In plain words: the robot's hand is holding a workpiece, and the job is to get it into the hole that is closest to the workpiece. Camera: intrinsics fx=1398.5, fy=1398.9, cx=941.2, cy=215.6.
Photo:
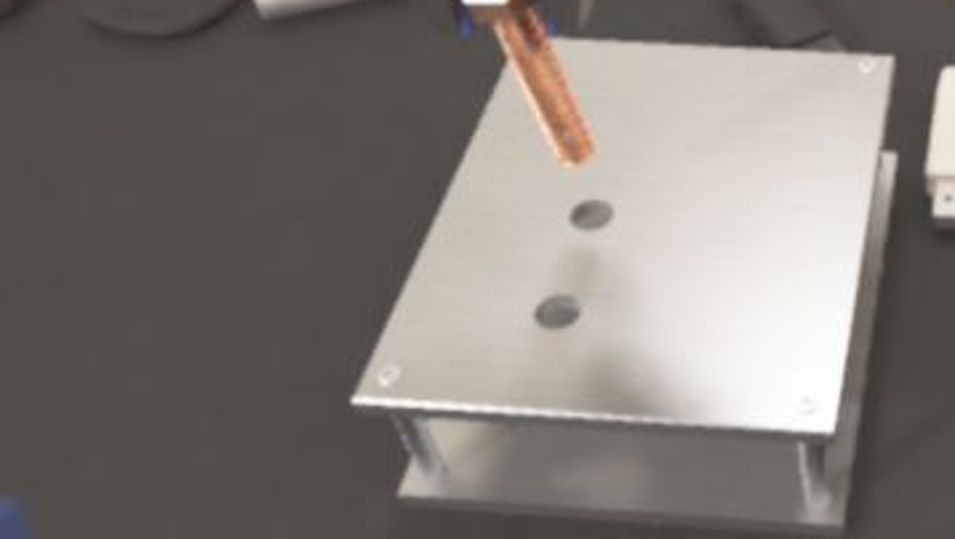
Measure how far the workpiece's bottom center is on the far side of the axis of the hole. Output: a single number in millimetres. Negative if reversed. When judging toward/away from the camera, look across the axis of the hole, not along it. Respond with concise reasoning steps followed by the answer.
Bottom at (575,151), hole at (591,215)
Gap along the axis ≈ 18.8 mm
Pushed straight in, it lands at (592,217)
Its miss has a component of 2.1 px to the near side
Scale that way ≈ 3.37 px/mm
Offset = 2.1 / 3.37 = 0.6 mm
=> -0.6
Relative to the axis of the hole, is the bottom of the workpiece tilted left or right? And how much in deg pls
Right, 7°
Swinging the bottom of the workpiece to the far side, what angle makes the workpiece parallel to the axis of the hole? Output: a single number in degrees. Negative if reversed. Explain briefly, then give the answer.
If it were straight, the workpiece would be seen about 48° from end-on
It's seen about 40° from end-on
Its top leans 48 - 40 = 8° to the near side, so its bottom points to the far side
=> -8
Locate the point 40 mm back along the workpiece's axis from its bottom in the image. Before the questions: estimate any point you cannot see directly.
(512,13)
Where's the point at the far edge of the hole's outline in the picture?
(588,200)
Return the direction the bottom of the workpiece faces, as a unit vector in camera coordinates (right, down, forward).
[0.06, 0.56, 0.83]
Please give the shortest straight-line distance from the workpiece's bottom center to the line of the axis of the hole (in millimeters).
0.6 mm
